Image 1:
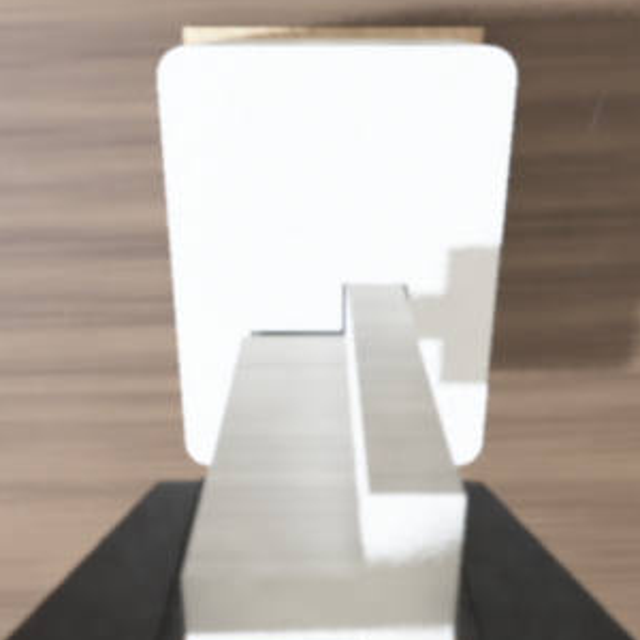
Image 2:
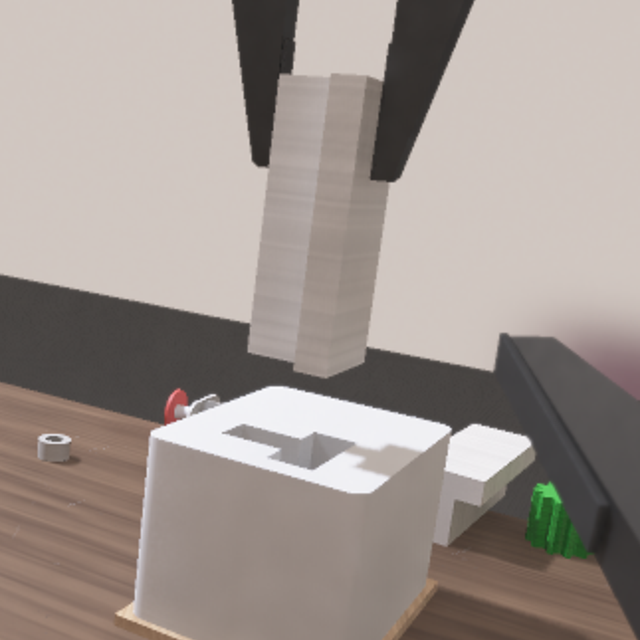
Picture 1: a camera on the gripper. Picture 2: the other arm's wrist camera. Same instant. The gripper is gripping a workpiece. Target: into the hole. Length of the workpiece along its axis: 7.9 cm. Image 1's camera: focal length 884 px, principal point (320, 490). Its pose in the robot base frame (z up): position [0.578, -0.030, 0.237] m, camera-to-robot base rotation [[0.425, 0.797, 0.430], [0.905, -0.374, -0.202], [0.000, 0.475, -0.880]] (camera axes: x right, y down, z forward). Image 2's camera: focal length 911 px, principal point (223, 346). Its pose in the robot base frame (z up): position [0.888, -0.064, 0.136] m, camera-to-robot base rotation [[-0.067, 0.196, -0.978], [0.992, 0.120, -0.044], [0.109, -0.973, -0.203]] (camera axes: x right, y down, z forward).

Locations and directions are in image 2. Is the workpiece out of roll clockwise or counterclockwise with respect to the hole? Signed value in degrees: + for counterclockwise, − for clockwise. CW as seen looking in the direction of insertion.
0

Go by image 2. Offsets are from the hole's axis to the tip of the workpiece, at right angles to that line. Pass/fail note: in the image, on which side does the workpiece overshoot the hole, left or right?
Right

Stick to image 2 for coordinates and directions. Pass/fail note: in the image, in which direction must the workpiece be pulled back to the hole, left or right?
Left

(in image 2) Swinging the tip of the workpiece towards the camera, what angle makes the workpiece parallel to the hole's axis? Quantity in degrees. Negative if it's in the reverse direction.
0

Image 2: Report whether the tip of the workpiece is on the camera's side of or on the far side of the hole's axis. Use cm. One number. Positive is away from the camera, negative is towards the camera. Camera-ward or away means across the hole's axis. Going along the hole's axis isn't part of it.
0.8

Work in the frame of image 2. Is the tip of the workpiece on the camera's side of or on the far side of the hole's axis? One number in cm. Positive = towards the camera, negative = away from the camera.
-0.8
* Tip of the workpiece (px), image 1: (320, 360)
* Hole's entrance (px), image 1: (328, 360)
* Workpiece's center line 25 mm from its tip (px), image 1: (320, 414)
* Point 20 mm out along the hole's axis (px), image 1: (328, 396)
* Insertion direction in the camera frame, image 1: [0.00, -0.48, 0.88]
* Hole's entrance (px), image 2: (282, 441)
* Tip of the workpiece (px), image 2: (299, 359)
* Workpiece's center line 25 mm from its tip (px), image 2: (310, 274)
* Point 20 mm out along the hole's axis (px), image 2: (291, 374)
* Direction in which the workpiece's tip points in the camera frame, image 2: [-0.11, 0.97, 0.20]
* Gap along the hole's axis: 2.3 cm
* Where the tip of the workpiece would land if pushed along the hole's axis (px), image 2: (289, 434)
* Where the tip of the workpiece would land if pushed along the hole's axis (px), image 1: (320, 323)

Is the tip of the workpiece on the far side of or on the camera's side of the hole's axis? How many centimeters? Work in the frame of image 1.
0.8 cm to the camera's side
